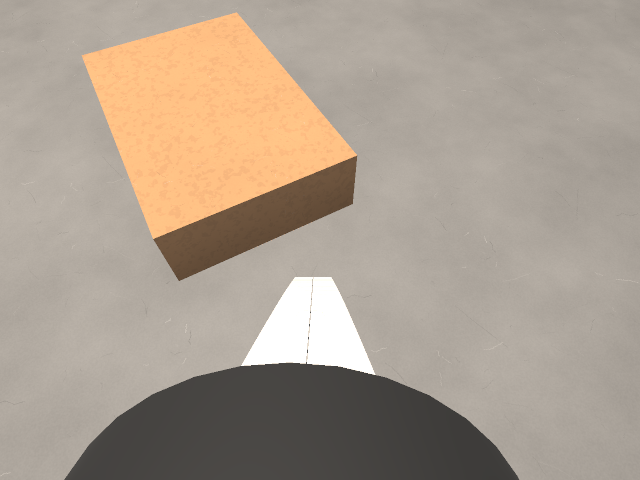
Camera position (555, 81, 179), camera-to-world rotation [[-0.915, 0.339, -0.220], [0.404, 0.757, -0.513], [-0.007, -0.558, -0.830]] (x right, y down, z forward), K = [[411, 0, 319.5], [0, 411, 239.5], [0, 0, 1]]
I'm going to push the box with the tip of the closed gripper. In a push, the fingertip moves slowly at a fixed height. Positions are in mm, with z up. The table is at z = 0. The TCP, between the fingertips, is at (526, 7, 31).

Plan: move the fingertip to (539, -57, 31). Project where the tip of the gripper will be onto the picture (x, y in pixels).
(236, 182)

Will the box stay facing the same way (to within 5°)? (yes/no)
yes

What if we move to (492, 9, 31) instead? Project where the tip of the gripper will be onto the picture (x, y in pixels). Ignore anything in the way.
(389, 256)

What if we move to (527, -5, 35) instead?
(300, 254)

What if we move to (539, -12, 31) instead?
(266, 256)

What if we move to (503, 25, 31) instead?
(385, 298)

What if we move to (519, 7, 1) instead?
(329, 306)

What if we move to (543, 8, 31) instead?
(275, 299)

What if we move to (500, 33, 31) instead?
(403, 312)
